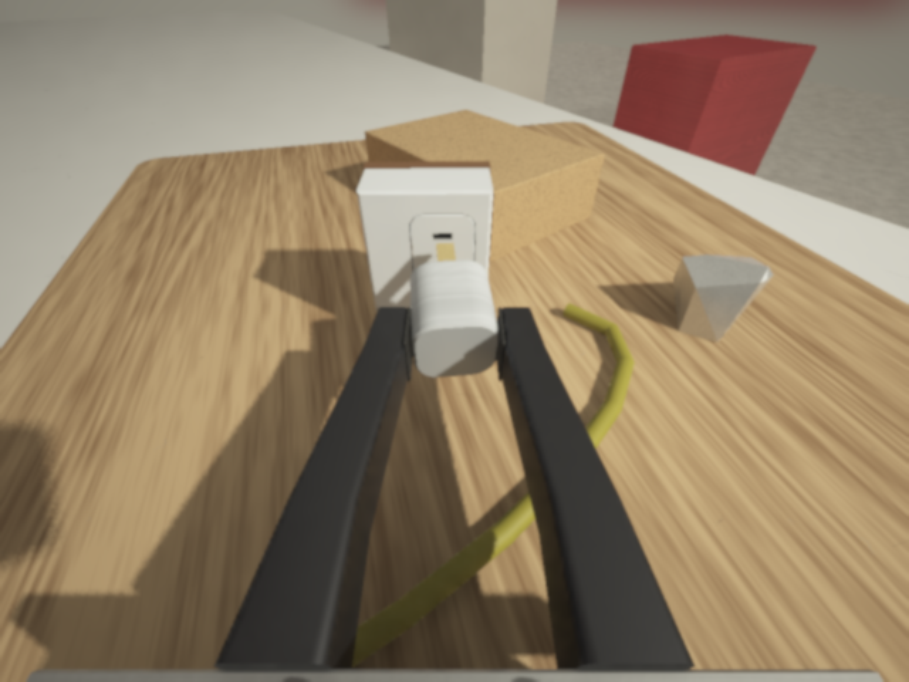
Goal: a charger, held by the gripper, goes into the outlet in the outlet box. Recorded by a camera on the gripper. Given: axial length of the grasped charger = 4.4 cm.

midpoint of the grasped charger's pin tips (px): (444, 258)
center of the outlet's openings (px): (443, 251)
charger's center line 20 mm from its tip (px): (449, 296)
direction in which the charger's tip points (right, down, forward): [-0.09, -0.77, 0.63]
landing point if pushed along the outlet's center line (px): (445, 251)
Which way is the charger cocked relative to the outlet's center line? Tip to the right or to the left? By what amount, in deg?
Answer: 5° left
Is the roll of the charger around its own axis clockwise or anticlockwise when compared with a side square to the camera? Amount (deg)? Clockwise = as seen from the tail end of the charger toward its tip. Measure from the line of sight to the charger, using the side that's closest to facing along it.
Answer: 5° clockwise
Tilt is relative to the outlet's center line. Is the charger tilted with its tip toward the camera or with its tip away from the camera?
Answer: It's tilted 8° with its tip toward the camera.
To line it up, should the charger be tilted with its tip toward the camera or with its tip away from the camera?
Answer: Tilt it 8° with its tip away from the camera.
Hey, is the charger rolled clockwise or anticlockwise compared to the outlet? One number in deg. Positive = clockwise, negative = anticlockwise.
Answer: 0
